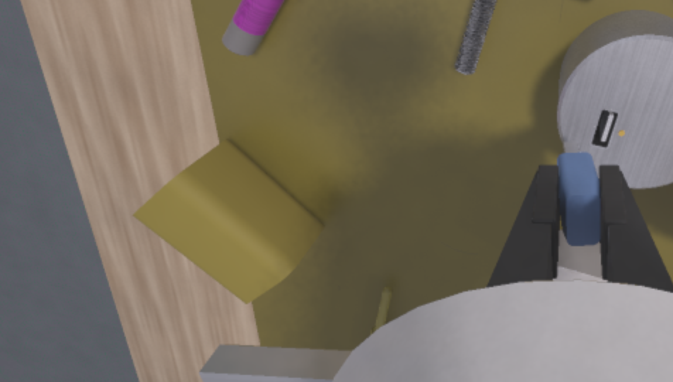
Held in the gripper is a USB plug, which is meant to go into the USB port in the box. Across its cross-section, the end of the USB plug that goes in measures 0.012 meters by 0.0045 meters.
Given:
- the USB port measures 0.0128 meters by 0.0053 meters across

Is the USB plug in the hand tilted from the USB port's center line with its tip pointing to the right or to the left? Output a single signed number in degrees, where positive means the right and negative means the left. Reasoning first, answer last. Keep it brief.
Tip at (570, 159)
30 mm back along its center line: (582, 217)
If it were straight, that would be at (570, 220)
The difference has a component of 12.5 px to the right
At about 4.03 px/mm, that's 12.5 / 4.03 = 3.1 mm
Its back end leans asin(3.1 / 30) = 6° that way, so its tip points to the left
So: -6
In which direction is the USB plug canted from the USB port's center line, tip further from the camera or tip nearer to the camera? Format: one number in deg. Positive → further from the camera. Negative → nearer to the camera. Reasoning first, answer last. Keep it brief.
If it were straight, the USB plug would be seen about 31° from end-on
It's seen about 29° from end-on
Its back end leans 31 - 29 = 2° nearer to the camera, so its tip points further from the camera
So: +2
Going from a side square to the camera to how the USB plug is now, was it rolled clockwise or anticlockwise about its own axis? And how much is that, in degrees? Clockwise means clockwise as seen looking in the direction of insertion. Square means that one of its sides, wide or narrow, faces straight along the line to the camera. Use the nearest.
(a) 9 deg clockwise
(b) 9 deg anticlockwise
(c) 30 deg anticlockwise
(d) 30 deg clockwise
a
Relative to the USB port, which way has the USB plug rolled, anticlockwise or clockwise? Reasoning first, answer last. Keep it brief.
Across its tip, its midline runs from (563, 159) to (577, 158)
Matched to the USB port, that would run from (563, 157) to (577, 160)
So it's rolled about 15° anticlockwise
So: Anticlockwise
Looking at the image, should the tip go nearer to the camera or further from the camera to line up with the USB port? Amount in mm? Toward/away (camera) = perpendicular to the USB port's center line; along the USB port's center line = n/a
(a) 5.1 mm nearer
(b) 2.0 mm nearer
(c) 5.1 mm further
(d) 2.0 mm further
a
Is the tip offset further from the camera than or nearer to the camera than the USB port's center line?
Further
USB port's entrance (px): (604, 128)
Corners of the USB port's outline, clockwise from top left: (602, 109), (618, 113), (607, 147), (591, 144)
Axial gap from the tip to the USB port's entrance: 8.9 mm
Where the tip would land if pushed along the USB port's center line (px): (570, 144)
